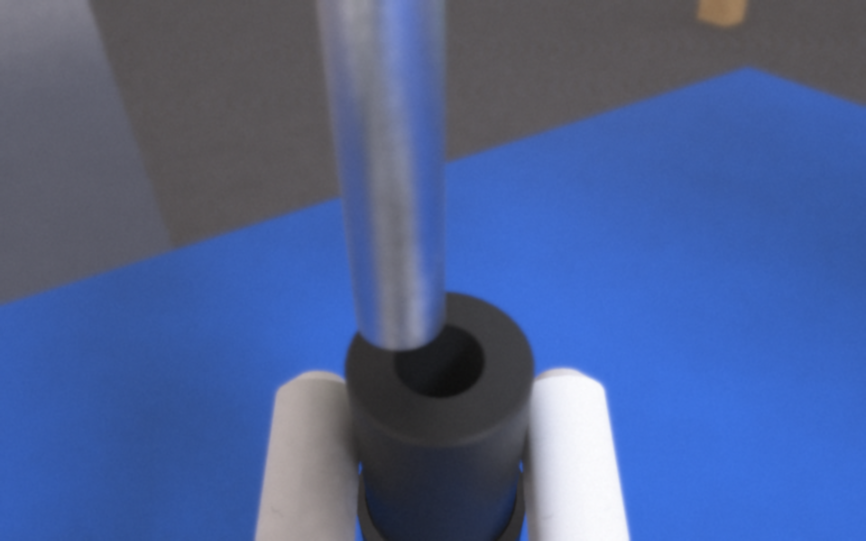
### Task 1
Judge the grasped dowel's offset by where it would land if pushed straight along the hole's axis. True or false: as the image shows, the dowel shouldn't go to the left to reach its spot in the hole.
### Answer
True

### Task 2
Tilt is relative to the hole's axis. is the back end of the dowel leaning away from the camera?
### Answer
yes

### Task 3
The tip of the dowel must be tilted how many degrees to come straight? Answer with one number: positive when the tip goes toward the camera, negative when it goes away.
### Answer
-6°
